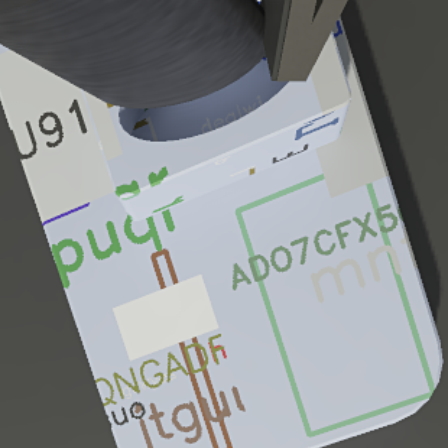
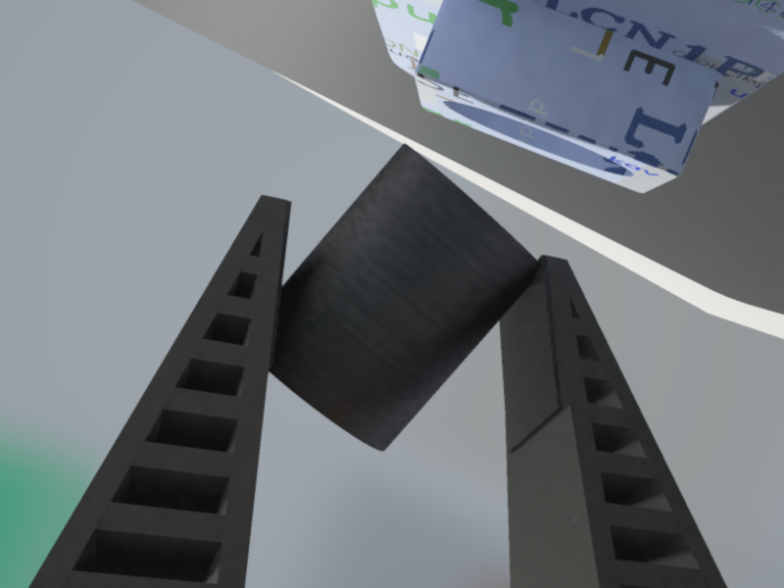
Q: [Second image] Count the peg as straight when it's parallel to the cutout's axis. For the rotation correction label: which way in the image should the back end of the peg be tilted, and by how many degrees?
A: Right, 18.8°

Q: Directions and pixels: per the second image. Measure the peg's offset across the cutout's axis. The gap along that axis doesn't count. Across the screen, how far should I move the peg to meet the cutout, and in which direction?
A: 5 mm to the right

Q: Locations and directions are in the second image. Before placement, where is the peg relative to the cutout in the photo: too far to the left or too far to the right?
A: It's too far to the left.
